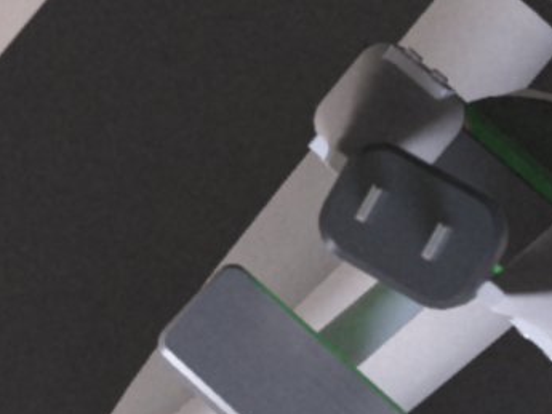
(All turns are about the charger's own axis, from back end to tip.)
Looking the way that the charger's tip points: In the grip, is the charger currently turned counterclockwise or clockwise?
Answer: Clockwise
